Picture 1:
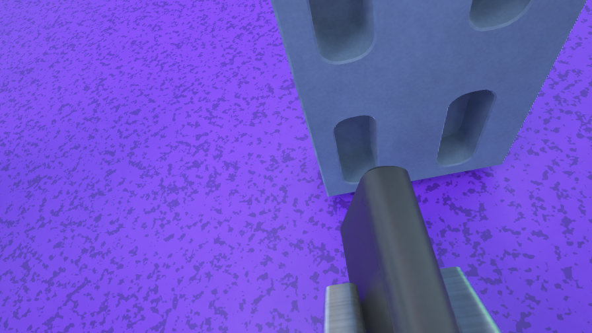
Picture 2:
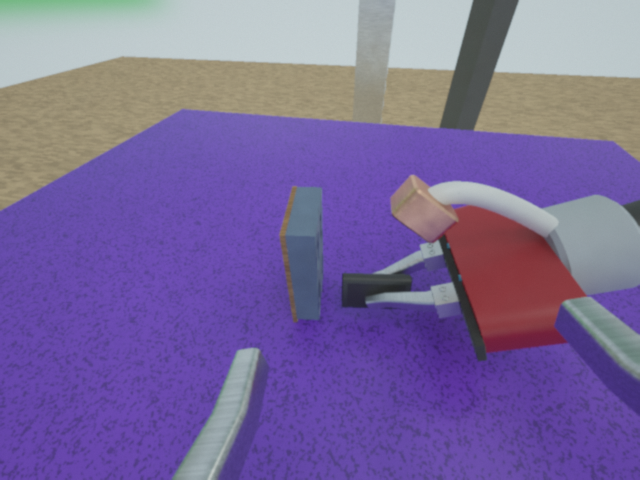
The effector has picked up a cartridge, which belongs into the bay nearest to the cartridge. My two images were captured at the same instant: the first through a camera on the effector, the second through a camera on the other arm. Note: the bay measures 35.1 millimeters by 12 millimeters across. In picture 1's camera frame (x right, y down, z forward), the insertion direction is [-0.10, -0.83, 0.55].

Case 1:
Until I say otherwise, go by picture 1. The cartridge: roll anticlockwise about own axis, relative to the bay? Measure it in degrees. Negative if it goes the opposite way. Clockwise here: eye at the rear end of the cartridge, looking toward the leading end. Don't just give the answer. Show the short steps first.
Across its leading end, its midline runs from (352, 202) to (386, 201)
Matched to the bay, that would run from (352, 204) to (386, 198)
So it's rolled about 17° clockwise
Answer: -17
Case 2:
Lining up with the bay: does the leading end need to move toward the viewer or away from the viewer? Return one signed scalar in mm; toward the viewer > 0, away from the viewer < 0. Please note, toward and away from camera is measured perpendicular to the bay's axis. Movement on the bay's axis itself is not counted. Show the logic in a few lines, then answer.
Picture 1: leading end at (369, 201), bay at (358, 154)
Picture 2: leading end at (341, 290), bay at (319, 293)
Let g be the gap along the axis, d the offset away from picture 1's camera, and s the offset to the right in picture 1
s ≈ 0.0 mm
In picture 1 it looks 12.7 mm out along the axis: 0.83 g + 0.56 d = 12.7
In picture 2 it looks 19.6 mm out along the axis: 1.0 g + 0.05 d + 0.03 s = 19.6
Solving: g = 19.9 mm, d = -6.9 mm
Answer: -6.9
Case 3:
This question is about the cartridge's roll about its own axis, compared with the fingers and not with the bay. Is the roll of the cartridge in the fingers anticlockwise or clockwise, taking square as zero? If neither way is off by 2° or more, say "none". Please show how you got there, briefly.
Across its leading end, its midline runs from (352, 202) to (386, 201)
Square in the fingers, that would run from (352, 204) to (386, 198)
So it's rolled about 17° clockwise
Answer: clockwise
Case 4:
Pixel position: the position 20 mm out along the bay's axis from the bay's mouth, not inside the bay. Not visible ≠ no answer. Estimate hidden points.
(372, 212)
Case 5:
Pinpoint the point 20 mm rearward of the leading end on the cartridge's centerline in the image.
(387, 277)
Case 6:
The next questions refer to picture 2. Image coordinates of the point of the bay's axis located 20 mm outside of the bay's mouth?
(341, 294)
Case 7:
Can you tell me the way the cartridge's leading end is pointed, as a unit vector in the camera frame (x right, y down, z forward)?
[-1.00, -0.02, 0.06]
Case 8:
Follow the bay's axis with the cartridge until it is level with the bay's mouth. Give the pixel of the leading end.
(319, 289)
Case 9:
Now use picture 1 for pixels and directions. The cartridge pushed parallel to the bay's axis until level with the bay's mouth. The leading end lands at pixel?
(355, 142)
